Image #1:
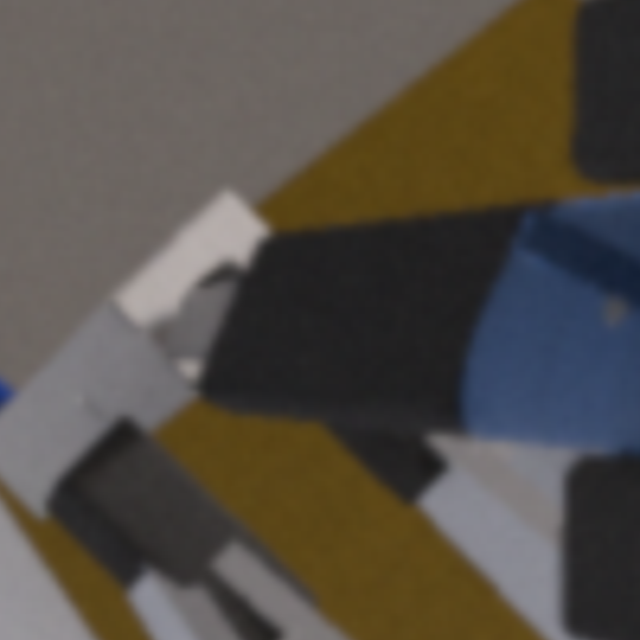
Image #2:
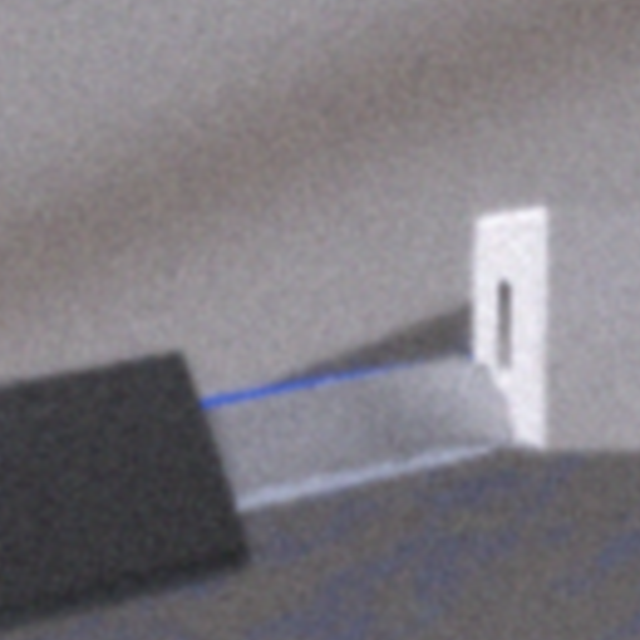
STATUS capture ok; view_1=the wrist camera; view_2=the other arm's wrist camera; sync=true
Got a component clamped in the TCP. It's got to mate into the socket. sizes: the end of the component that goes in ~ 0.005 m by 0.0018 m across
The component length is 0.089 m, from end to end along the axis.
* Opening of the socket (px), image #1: (212, 289)
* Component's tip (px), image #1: (183, 324)
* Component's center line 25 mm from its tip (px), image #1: (299, 323)
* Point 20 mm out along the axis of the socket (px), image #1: (310, 199)
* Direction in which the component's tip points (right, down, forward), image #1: [-0.15, -0.04, 0.99]
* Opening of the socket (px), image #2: (503, 330)
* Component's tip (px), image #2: (493, 399)
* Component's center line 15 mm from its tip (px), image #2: (219, 459)
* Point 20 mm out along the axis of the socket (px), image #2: (105, 326)
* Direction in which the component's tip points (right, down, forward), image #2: [0.89, -0.18, 0.42]
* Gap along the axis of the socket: 0.6 mm
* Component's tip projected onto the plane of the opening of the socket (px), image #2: (505, 399)
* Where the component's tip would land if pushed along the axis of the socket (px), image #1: (180, 326)
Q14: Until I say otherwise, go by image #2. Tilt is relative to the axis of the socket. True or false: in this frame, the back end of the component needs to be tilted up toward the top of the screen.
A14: True
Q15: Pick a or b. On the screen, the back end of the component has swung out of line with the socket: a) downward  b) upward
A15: a
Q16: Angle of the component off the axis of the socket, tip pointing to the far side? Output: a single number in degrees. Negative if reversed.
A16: 10
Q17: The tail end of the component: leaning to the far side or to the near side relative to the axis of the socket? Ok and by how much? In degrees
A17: Near side, 10°
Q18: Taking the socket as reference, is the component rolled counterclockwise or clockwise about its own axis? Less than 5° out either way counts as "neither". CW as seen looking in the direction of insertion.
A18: Counterclockwise
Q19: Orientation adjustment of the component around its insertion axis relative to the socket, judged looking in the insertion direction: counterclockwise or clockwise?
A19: clockwise
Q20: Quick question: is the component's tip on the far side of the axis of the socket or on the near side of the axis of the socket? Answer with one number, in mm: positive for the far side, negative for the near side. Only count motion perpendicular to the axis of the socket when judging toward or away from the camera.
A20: -0.3
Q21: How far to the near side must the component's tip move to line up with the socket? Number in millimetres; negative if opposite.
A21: -0.3
